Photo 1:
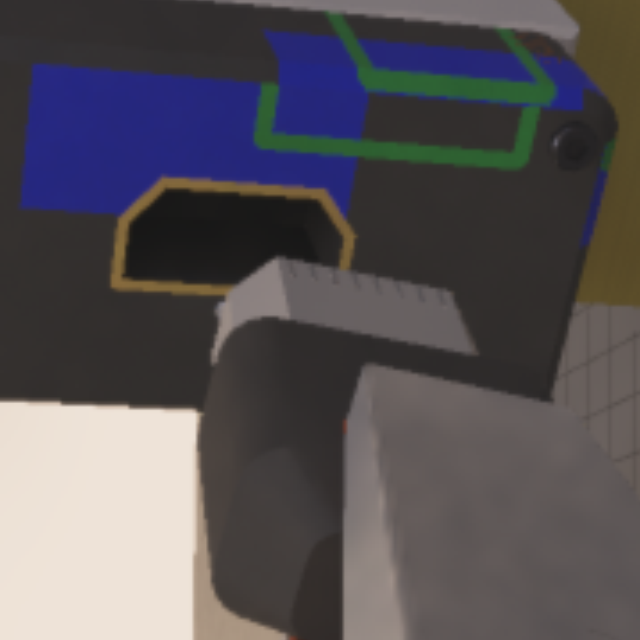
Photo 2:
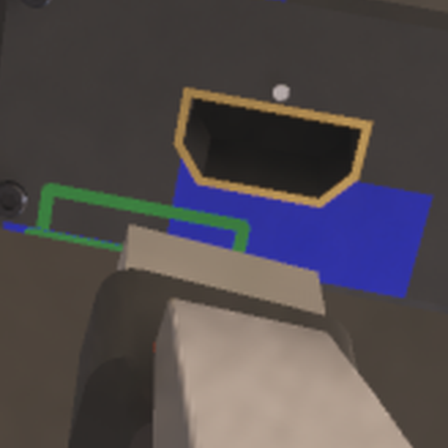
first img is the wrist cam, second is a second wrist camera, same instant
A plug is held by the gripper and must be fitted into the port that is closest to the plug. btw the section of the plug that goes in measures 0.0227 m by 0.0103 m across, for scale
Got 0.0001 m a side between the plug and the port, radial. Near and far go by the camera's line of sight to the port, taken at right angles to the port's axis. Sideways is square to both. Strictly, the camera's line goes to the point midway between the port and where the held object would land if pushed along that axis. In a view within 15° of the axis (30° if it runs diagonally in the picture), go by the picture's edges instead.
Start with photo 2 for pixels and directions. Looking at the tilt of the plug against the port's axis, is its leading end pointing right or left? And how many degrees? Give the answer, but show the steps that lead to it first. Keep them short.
Leading end at x=211, y=286
10 mm back along its center line: x=212, y=322
If it were straight, that would be at x=205, y=321
The difference has a component of 7.7 px right
At about 8.9 px/mm, that's 7.7 / 8.9 = 0.9 mm
Its back end leans asin(0.9 / 10) = 5° that way, so its leading end points left
Answer: left, 5 degrees
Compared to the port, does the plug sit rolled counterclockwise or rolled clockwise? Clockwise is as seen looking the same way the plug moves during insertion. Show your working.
Across its leading end, its midline runs from x=118, y=263 to x=303, y=310
Matched to the port, that would run from x=116, y=272 to x=306, y=301
So it's rolled about 6° clockwise
Answer: clockwise
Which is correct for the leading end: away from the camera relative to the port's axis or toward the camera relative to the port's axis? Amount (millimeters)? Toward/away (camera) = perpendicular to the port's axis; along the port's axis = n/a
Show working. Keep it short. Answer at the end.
Photo 2: leading end at x=211, y=286, port at x=268, y=150
Photo 1: leading end at x=348, y=324, port at x=236, y=240
Let g be the gap along the axis, d the offset away from photo 2's camera, and s the offset to the right in photo 2
s ≈ -4.4 mm
In photo 2 it looks 16.3 mm out along the axis: 0.31 g + 0.95 d + 0.03 s = 16.3
In photo 1 it looks 10.6 mm out along the axis: 0.43 g - 0.82 d - 0.37 s = 10.6
Solving: g = 33.2 mm, d = 6.5 mm
Answer: away, 6.5 mm
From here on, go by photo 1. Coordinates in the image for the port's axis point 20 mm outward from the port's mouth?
x=267, y=324
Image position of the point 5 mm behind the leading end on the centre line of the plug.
x=354, y=349
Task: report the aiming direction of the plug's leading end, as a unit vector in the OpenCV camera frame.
[-0.06, -0.55, 0.83]
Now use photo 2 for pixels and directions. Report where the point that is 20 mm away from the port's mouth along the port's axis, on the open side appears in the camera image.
x=261, y=201
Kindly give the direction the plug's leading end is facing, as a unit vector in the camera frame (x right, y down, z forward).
[0.06, -0.51, 0.86]
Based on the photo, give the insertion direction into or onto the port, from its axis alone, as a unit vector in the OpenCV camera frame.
[0.15, -0.49, 0.86]
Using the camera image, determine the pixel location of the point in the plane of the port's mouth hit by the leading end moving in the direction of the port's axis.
x=228, y=192
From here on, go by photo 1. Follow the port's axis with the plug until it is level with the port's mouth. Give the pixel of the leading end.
x=284, y=182
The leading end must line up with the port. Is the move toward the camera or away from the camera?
away
